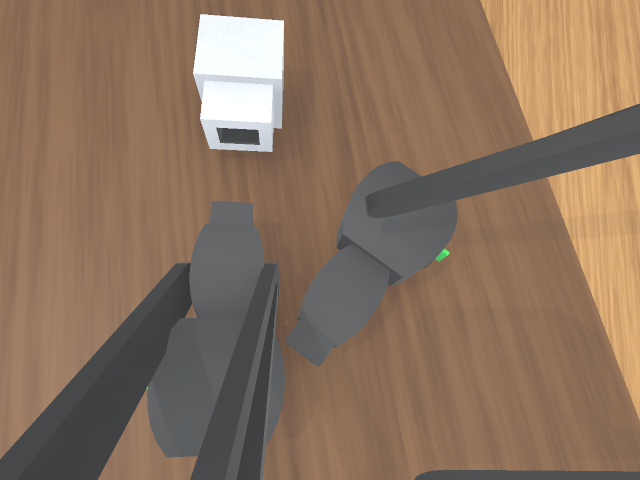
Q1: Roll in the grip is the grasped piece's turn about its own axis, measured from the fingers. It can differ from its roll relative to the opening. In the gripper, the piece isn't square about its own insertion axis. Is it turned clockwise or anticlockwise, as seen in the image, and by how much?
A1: clockwise, 10°
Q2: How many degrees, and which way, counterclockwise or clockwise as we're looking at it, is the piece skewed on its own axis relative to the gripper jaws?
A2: 10 degrees clockwise
